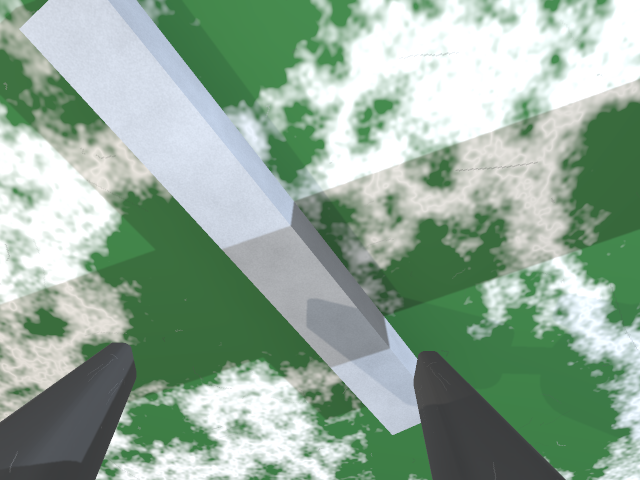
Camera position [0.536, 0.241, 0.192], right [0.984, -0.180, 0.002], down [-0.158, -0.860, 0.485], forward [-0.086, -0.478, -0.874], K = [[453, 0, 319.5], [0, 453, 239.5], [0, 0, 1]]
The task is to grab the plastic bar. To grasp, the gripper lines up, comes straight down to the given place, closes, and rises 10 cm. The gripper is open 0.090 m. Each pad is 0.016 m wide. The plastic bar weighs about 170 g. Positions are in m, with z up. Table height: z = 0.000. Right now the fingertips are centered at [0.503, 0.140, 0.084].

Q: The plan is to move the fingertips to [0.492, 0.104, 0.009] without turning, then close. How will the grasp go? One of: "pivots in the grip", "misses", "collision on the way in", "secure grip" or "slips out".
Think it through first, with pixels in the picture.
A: Open fingertips: [192, 309] and [371, 314]
Their height above the table: 0.009 m
Way in: a finger hits the plastic bar at [373, 343].
Answer: collision on the way in
